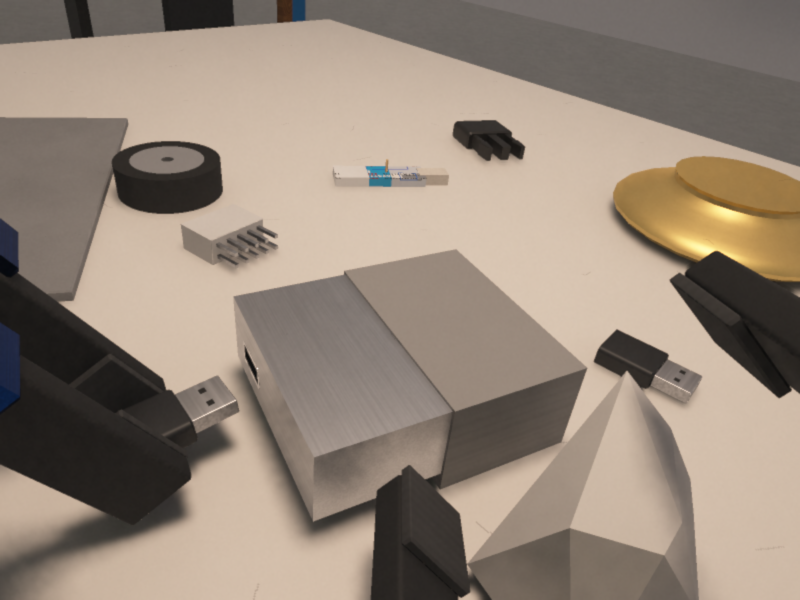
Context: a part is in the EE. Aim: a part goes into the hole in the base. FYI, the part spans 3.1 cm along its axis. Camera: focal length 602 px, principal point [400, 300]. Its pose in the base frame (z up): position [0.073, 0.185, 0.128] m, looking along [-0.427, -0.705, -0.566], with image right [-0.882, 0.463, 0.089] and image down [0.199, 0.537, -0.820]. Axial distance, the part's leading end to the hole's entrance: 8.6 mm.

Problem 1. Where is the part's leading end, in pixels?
[228, 393]
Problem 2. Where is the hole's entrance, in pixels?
[251, 364]
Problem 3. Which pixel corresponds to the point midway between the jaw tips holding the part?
[151, 446]
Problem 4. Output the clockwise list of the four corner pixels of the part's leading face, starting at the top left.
[217, 374], [237, 400], [240, 412], [220, 386]
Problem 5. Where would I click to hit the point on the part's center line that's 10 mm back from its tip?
[192, 410]
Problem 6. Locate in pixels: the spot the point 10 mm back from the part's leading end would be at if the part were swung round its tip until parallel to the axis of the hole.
[189, 403]
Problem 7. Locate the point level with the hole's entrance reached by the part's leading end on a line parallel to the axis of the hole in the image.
[260, 384]
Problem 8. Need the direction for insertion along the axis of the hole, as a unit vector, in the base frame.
[-1.00, 0.00, 0.00]
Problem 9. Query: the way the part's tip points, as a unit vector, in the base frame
[-0.98, -0.17, 0.09]
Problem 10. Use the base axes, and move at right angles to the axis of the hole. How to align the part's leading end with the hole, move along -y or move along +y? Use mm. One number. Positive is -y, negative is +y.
9
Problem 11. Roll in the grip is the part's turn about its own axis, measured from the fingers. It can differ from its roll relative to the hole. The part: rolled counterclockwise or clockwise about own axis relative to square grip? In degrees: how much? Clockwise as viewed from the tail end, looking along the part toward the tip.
1° clockwise
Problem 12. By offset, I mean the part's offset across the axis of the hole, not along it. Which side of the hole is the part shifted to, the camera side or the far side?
The camera side, 6 mm.
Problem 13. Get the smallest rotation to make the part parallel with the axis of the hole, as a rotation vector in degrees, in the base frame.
[0, -5, -10]
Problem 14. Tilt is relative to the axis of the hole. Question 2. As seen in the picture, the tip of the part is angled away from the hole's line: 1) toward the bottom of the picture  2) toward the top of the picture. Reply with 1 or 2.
2
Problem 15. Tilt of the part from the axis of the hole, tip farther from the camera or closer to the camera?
farther
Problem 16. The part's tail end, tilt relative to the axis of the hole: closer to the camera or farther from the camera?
closer
